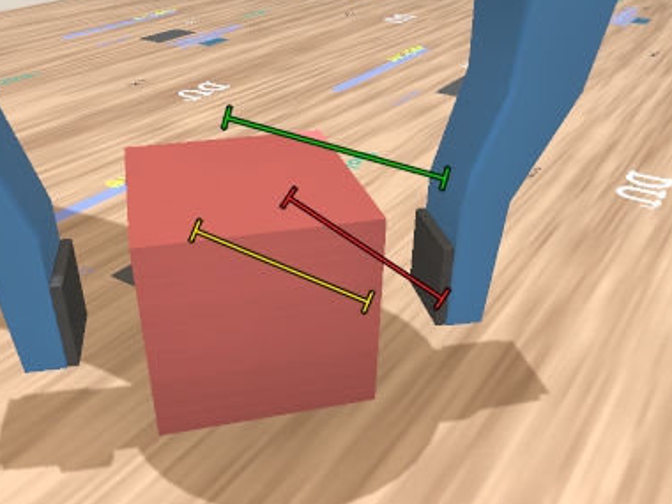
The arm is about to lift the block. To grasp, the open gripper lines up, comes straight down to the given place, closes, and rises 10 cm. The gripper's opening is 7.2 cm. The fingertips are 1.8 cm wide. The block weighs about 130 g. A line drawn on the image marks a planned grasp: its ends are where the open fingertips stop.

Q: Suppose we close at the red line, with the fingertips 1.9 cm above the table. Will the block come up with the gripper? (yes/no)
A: no
